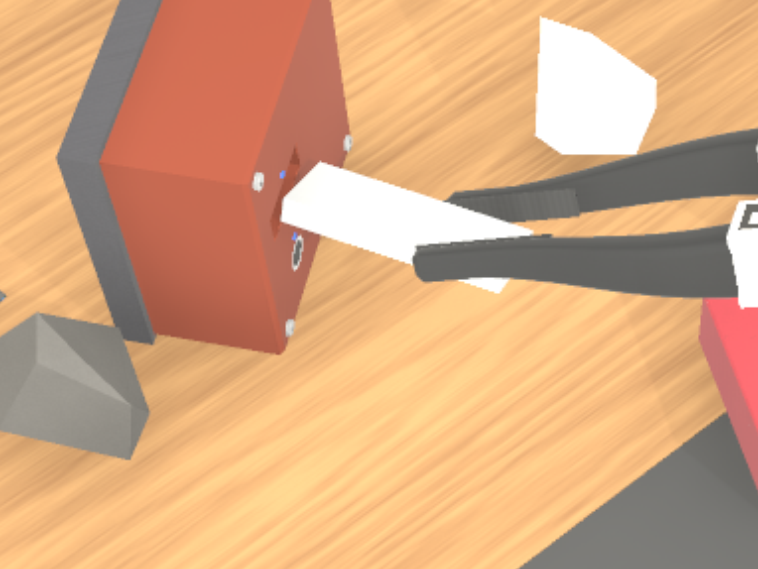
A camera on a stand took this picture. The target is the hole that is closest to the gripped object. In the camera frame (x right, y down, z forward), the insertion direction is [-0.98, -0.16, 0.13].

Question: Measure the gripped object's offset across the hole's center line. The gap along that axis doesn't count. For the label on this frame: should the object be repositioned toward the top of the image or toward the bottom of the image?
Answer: Bottom

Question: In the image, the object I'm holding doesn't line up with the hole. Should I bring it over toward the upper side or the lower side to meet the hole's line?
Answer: lower

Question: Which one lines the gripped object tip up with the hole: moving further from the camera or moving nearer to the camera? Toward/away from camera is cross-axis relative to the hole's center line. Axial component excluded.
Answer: nearer

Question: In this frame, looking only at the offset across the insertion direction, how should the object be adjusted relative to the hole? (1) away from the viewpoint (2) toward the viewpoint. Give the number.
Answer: 2

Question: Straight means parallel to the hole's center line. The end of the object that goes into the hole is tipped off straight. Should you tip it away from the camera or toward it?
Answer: toward

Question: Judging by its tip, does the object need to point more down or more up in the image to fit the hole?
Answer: down

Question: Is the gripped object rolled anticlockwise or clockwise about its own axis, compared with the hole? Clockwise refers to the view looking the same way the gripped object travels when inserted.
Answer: clockwise

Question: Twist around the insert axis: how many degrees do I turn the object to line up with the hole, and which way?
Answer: 26°, counterclockwise
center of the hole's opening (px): (285, 192)
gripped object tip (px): (300, 190)
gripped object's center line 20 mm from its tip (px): (372, 214)
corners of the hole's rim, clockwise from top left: (295, 143), (299, 165), (274, 241), (270, 220)
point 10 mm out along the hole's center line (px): (324, 198)
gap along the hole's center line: 2 mm
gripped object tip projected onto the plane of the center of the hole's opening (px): (292, 189)
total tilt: 10°
